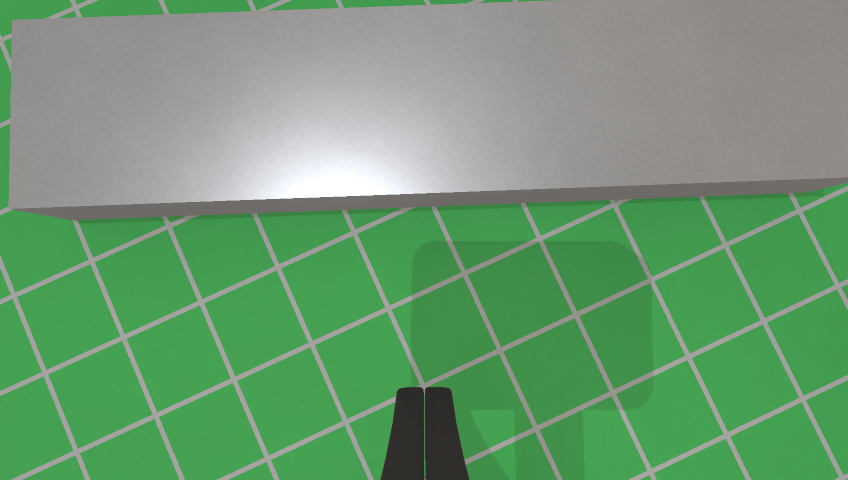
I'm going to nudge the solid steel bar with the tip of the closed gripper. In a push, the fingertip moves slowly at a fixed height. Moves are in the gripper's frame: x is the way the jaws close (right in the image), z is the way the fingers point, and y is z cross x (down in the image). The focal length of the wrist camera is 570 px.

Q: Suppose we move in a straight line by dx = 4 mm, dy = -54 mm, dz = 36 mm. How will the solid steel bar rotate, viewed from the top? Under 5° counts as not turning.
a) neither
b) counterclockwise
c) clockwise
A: a

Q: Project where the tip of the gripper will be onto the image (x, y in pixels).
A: (441, 80)

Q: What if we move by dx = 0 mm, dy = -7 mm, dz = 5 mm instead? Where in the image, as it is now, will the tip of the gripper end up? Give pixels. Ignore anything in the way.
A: (424, 354)

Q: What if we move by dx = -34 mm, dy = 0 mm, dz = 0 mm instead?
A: (252, 397)

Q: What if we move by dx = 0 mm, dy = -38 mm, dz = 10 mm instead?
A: (423, 203)

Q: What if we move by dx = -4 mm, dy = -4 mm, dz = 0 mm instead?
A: (404, 381)
